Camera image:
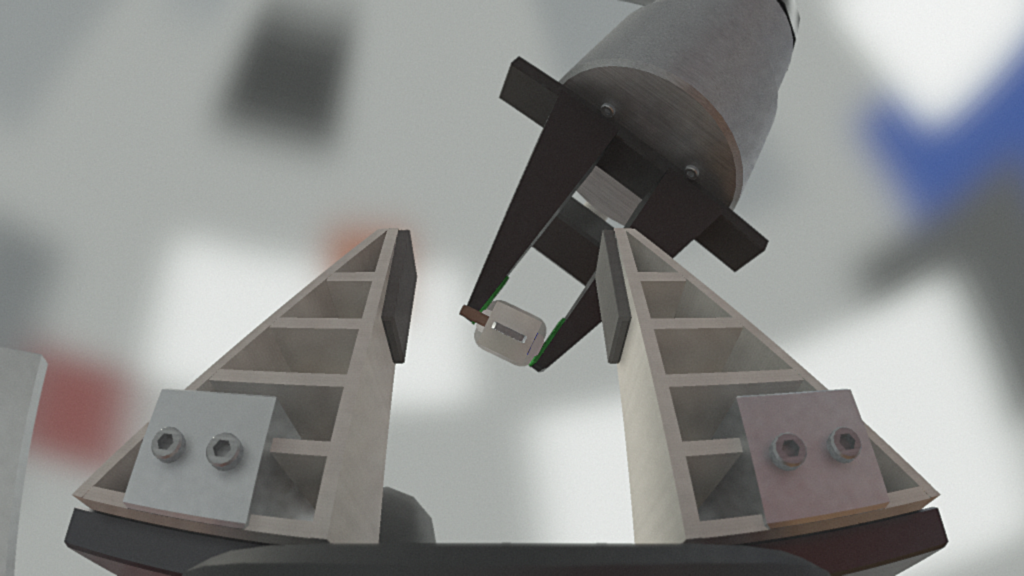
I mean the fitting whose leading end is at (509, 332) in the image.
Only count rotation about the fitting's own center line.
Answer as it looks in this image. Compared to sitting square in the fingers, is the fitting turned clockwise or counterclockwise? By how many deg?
Counterclockwise, 11 deg
